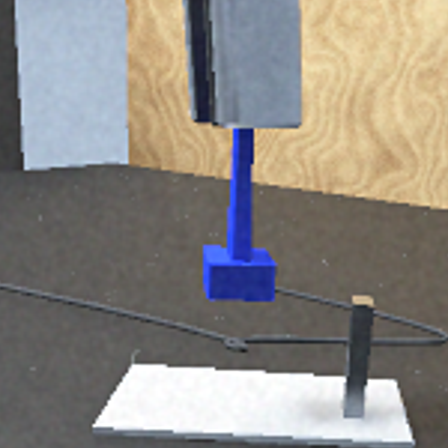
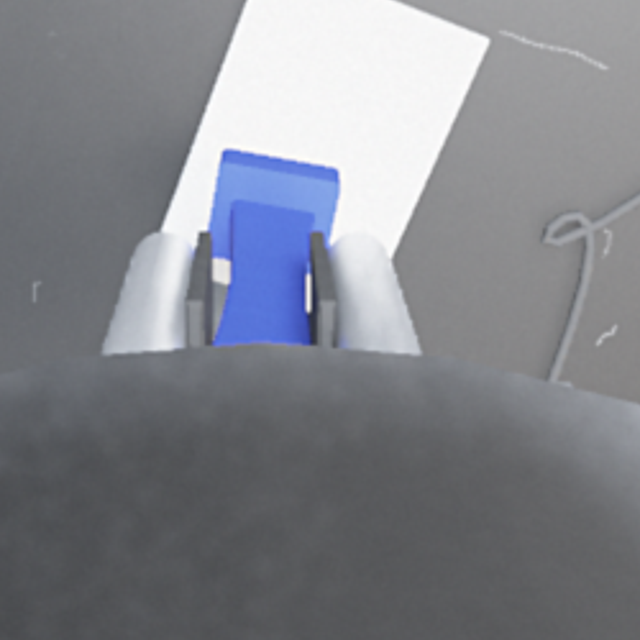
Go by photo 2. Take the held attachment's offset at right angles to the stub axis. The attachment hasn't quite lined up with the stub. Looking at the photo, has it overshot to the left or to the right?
It has overshot to the right.
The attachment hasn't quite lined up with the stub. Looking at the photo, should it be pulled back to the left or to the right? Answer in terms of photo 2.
It should be pulled back to the left.
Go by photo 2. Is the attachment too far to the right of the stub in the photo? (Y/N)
Y
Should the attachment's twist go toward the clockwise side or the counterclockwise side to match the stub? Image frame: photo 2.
clockwise
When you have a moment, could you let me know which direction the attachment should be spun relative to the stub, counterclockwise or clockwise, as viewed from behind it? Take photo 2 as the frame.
Clockwise
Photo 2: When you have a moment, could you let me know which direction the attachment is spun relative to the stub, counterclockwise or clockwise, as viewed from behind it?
Counterclockwise
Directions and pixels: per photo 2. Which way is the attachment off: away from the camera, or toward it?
toward
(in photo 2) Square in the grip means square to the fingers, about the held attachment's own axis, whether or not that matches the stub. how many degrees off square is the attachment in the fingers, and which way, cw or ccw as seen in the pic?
10.1° cw
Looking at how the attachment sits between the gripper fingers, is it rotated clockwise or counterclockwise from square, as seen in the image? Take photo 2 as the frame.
Clockwise
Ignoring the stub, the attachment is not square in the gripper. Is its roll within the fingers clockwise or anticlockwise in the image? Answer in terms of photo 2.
Clockwise
